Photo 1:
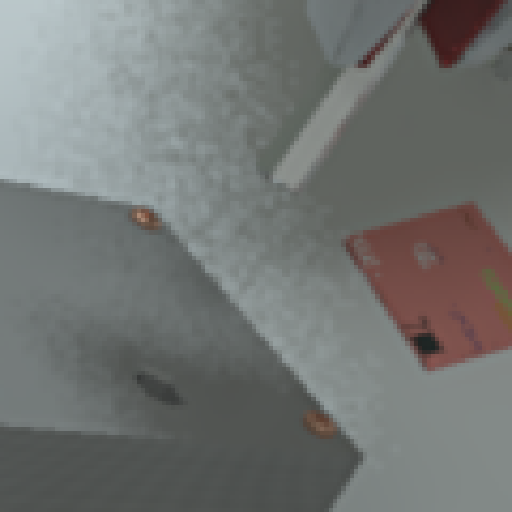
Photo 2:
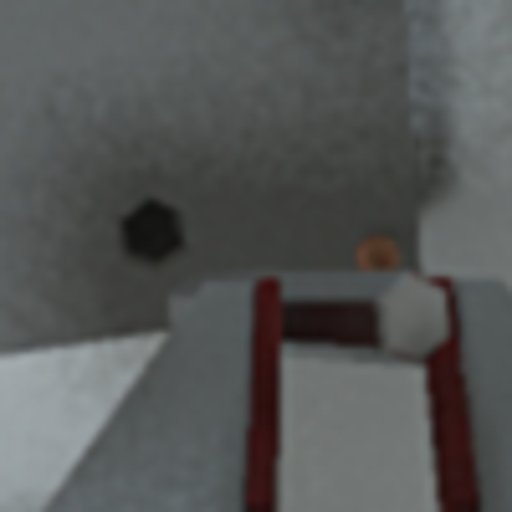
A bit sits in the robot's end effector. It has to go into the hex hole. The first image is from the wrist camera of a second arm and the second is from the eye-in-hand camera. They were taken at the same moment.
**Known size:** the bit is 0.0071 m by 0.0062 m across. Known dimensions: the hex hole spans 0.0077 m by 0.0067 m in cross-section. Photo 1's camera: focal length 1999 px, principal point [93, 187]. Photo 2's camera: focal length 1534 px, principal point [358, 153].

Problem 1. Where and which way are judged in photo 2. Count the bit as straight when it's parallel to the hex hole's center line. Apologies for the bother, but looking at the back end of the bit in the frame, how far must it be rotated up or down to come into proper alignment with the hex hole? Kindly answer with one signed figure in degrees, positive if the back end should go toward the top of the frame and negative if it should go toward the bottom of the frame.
-12°
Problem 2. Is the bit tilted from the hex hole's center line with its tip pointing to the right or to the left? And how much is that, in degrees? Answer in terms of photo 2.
left, 17 degrees
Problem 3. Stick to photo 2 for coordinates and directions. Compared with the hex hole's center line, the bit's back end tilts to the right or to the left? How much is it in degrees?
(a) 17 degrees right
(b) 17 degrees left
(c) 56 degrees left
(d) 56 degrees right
a
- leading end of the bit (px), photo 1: [274, 183]
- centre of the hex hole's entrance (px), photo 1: [160, 386]
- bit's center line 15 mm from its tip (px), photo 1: [342, 86]
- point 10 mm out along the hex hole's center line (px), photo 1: [196, 326]
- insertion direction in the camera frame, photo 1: [-0.46, 0.81, 0.36]
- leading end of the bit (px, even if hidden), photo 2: [198, 311]
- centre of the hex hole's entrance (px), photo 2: [155, 232]
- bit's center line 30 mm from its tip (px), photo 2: [380, 317]
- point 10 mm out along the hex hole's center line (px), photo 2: [169, 252]
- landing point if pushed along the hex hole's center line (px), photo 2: [144, 234]
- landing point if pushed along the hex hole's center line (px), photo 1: [154, 385]
